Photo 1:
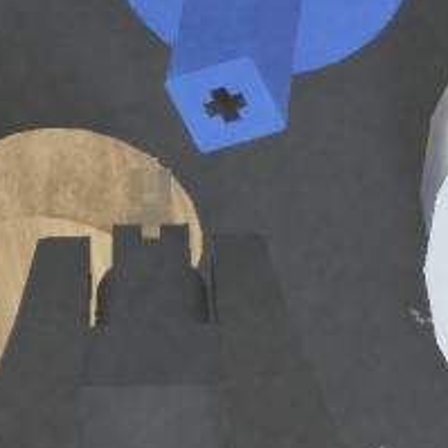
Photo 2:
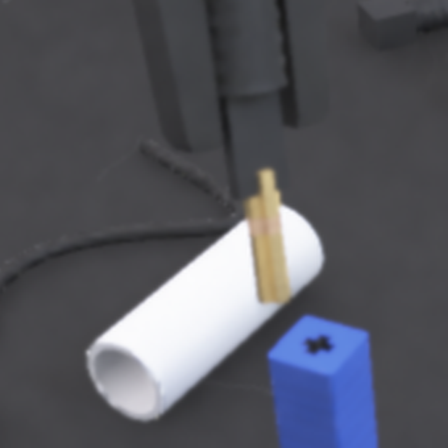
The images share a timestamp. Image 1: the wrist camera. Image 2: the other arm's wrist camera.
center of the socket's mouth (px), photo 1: (225, 105)
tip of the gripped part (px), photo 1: (150, 175)
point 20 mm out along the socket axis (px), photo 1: (204, 222)
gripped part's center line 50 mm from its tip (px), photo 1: (153, 429)
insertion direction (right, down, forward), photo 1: [0.12, -0.59, 0.80]
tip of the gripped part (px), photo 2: (274, 299)
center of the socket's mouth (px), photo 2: (318, 344)
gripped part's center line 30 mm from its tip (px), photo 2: (244, 67)
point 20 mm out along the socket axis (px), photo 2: (304, 219)
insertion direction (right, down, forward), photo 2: [0.02, 0.79, 0.61]
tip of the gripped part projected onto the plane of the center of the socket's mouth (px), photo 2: (283, 369)
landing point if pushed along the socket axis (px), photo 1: (164, 111)
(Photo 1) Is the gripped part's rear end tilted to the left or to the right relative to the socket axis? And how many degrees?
right, 5.6°
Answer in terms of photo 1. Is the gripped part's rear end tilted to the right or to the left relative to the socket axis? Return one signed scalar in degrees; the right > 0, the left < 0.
5.6
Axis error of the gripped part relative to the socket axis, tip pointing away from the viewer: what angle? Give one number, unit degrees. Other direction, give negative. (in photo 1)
15.4
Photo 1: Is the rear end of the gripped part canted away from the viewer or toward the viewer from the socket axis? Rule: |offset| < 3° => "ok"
toward
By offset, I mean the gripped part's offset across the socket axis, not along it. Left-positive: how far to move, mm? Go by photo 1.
-6.3 mm
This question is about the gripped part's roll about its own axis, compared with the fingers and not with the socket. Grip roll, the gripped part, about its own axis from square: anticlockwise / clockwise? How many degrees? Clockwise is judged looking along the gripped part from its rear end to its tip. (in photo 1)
0.0°
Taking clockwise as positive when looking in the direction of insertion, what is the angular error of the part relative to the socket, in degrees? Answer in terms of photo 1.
23.1°
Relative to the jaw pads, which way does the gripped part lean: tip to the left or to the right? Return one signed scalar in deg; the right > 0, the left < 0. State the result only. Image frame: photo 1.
0.0
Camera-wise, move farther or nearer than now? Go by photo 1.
Nearer
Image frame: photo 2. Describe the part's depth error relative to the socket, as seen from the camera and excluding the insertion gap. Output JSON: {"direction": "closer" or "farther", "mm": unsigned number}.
{"direction": "closer", "mm": 4.5}
